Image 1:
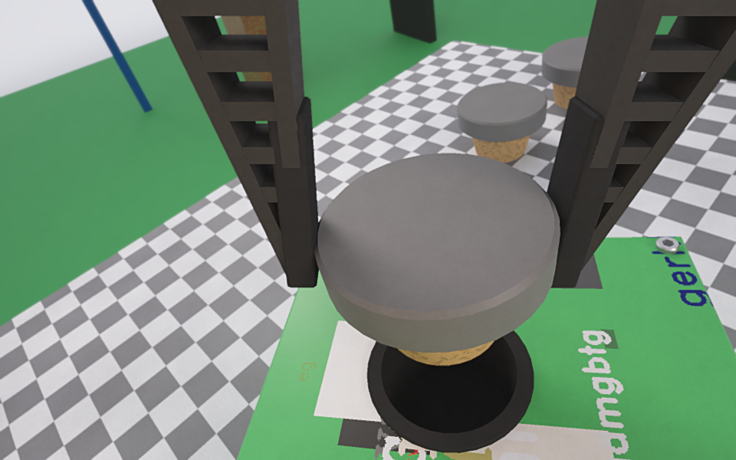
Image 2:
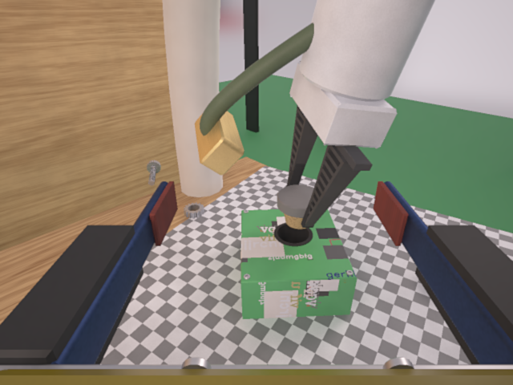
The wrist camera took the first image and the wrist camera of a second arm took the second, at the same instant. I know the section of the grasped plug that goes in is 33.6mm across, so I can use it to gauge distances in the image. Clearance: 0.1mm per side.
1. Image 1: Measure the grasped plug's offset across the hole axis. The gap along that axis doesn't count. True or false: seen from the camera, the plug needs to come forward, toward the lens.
True
